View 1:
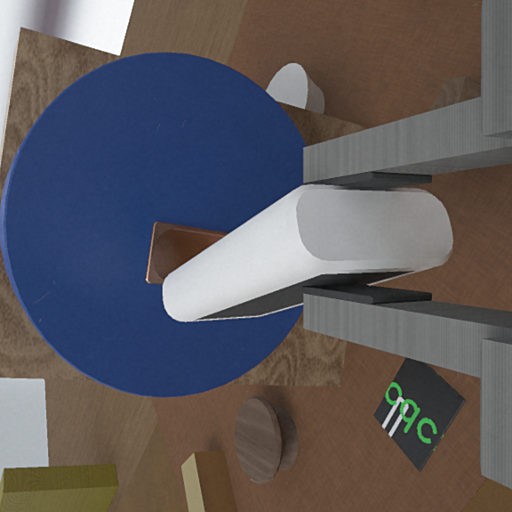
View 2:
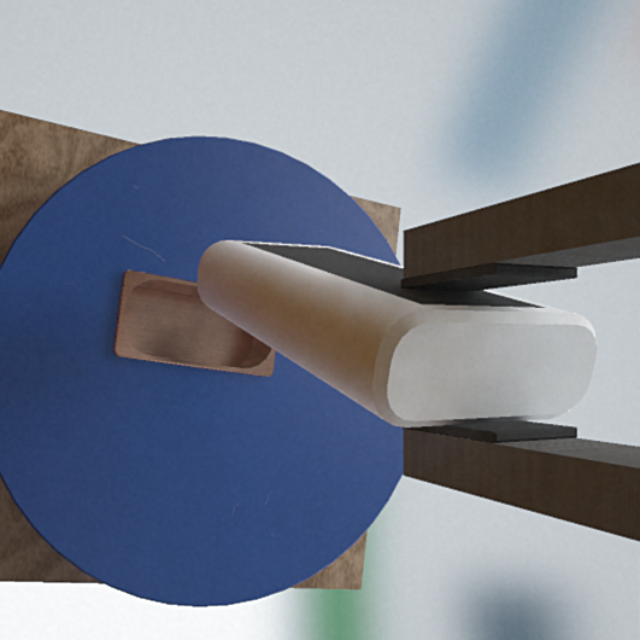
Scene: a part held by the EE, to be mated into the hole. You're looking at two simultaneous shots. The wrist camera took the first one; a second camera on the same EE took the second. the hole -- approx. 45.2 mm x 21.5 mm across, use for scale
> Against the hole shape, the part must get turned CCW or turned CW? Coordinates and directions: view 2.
CW

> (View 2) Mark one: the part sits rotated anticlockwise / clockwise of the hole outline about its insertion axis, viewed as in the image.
anticlockwise

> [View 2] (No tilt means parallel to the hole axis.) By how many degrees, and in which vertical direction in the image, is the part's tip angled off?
17° up

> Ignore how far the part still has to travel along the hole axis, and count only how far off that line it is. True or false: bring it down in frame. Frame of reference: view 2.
True

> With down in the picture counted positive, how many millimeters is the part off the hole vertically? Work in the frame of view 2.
-6.6 mm

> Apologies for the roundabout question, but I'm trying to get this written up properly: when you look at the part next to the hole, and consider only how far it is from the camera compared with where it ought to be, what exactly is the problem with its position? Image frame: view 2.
It's too far from the camera
